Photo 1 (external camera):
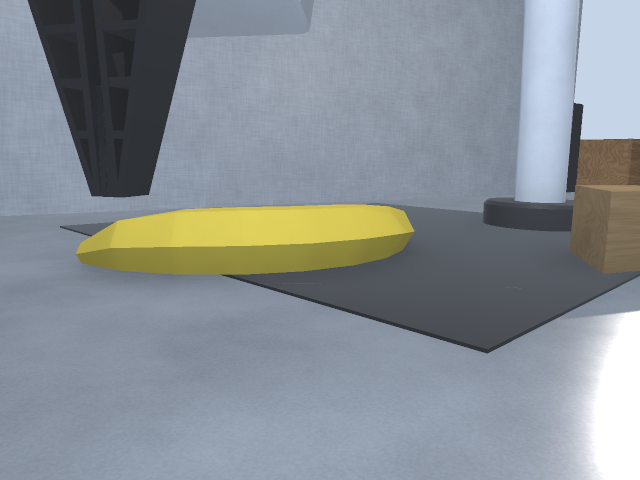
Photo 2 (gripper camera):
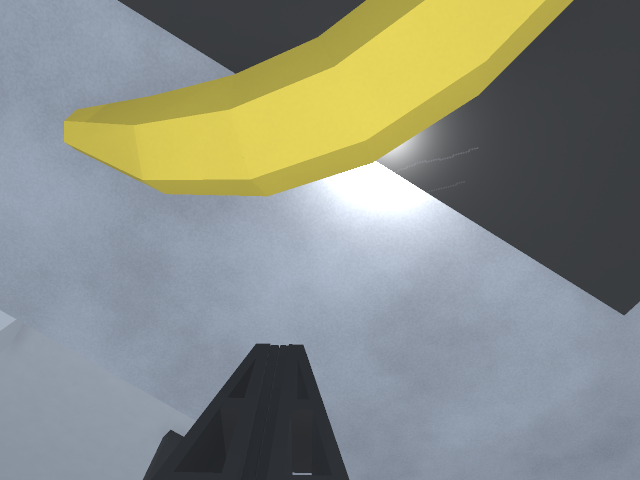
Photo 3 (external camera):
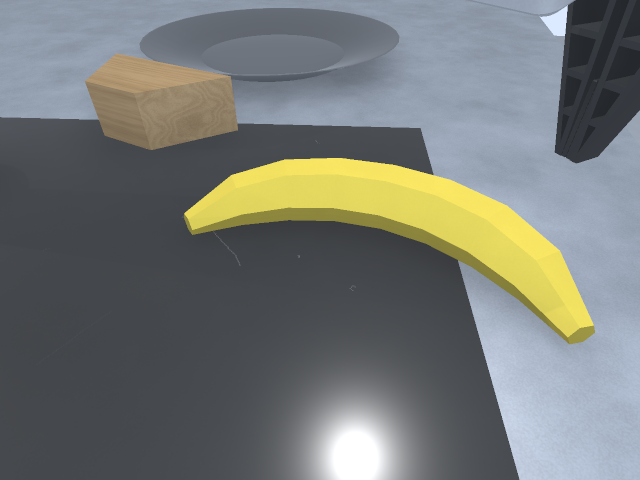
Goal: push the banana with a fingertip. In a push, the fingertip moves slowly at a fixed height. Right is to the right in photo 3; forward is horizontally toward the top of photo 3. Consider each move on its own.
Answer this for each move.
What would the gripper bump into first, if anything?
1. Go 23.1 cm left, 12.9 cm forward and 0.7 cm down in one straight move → The trapezoidal block
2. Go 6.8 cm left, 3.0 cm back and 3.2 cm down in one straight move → The banana
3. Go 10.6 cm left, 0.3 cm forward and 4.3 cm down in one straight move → The banana
